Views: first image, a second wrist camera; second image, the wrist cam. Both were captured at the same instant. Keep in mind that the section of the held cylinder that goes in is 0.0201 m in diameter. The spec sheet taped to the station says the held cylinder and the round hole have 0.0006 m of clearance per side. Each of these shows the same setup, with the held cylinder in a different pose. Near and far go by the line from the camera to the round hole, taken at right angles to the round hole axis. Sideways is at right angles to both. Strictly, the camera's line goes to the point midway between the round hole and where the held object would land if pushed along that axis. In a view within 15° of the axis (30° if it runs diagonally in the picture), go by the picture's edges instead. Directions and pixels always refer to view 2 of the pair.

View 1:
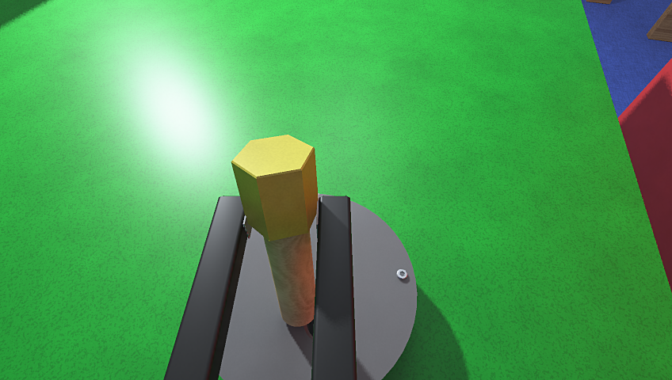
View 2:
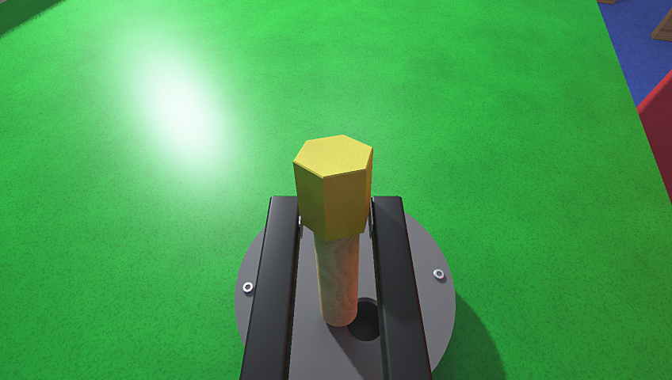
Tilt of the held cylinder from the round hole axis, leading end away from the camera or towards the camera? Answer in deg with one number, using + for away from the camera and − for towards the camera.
-15

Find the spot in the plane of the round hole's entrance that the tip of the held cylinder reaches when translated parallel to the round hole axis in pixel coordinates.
(338,310)

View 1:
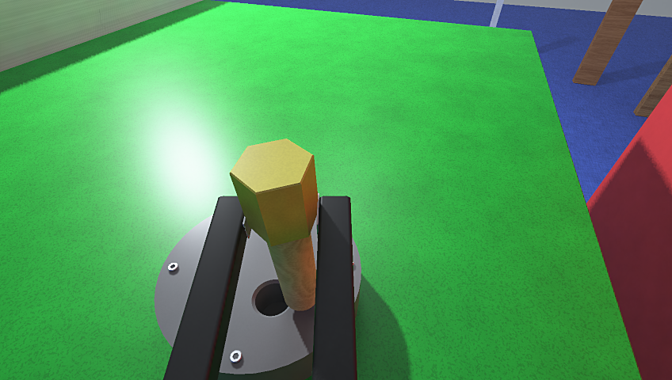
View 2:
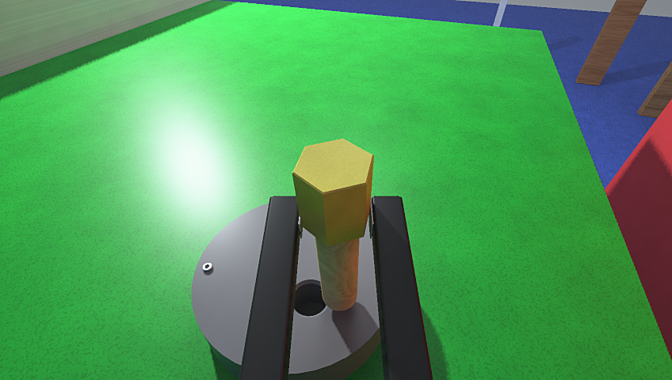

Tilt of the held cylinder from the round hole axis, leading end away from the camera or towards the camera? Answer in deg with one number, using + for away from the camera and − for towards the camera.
+4

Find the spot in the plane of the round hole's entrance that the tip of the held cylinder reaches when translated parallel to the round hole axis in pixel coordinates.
(339,299)

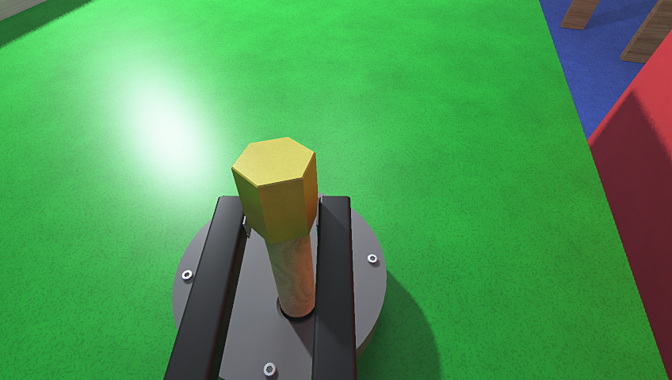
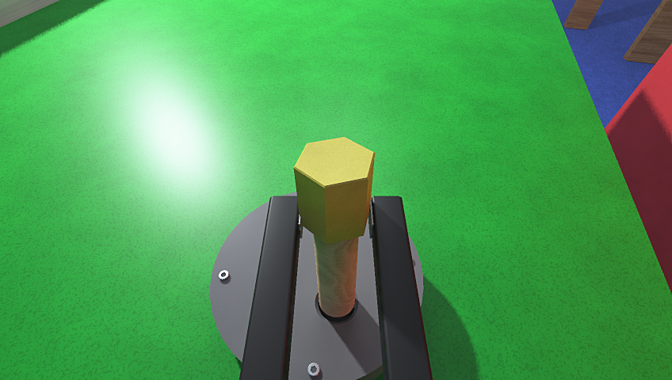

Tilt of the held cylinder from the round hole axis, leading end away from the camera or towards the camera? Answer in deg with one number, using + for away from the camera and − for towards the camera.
-7

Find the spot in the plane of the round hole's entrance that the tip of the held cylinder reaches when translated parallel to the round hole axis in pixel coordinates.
(336,301)

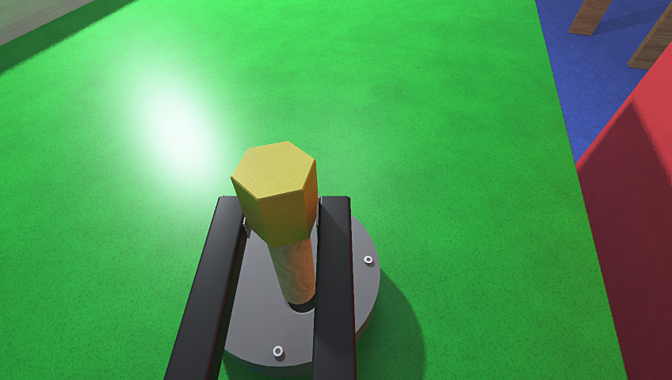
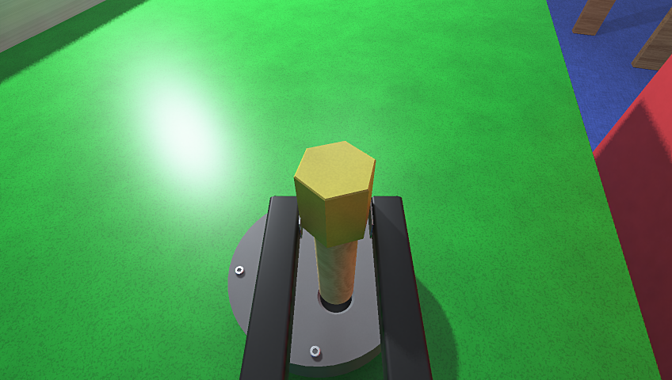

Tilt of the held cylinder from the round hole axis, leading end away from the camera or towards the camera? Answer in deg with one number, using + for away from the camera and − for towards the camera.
0

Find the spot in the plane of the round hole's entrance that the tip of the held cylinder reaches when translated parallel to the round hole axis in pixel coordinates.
(336,305)

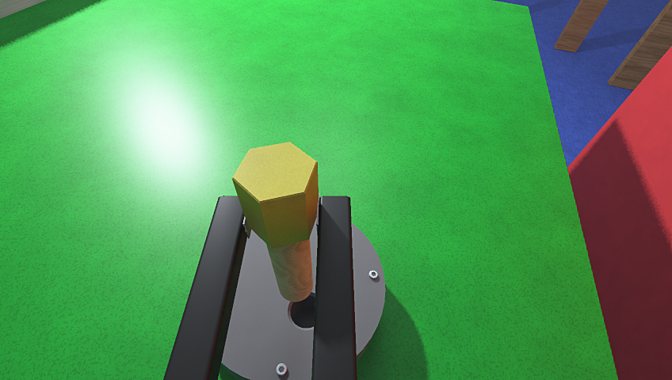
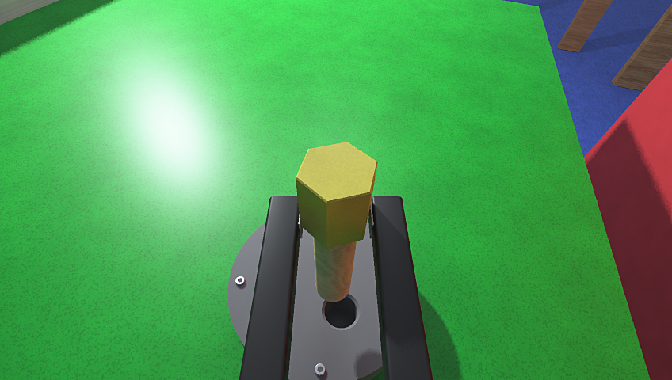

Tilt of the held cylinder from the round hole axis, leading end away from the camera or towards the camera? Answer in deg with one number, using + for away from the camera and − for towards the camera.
+2

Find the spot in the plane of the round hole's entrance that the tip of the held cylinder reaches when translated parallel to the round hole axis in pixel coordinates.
(330,302)

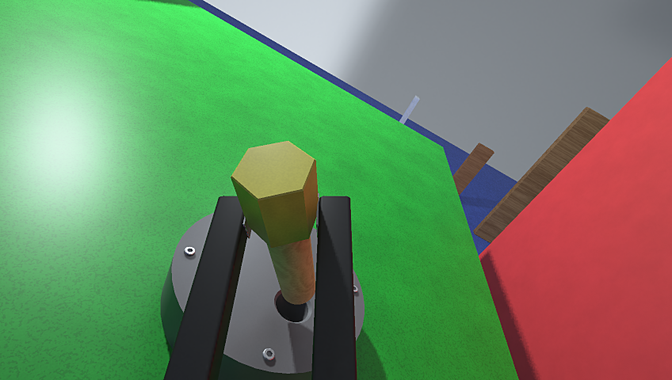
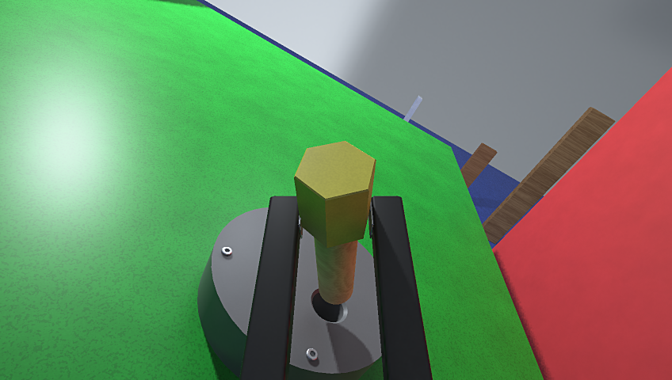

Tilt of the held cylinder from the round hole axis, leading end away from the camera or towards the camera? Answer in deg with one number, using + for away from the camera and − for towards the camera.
+29

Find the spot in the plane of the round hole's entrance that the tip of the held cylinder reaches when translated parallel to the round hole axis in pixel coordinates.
(325,302)
